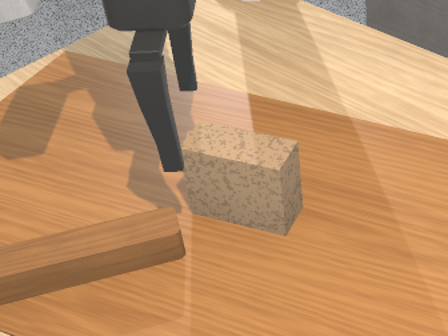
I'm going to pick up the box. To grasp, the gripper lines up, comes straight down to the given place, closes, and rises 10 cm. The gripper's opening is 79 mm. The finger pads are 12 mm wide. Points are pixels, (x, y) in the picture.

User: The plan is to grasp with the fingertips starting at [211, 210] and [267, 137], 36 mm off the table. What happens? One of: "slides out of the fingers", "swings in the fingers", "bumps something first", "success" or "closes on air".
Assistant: success
